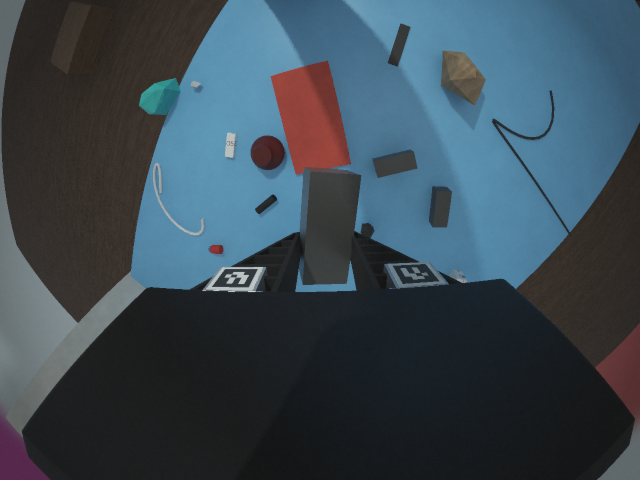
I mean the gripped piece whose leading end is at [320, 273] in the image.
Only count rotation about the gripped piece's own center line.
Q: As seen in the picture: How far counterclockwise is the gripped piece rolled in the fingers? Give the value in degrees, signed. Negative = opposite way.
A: +11
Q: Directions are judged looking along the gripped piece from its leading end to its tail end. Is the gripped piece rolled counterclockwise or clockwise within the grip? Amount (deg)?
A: clockwise, 11°
